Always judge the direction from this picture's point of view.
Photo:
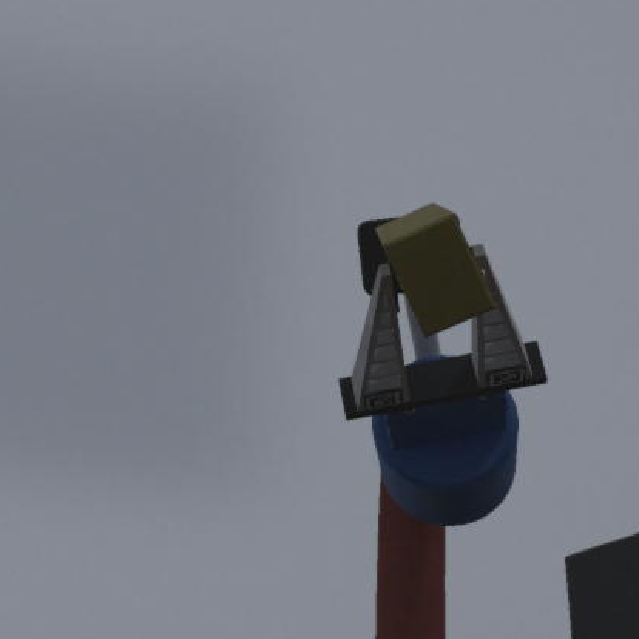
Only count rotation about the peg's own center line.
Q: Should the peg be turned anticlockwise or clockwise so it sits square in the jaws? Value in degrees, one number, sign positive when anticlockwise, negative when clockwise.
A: -13
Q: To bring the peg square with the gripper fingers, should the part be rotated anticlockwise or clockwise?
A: Clockwise
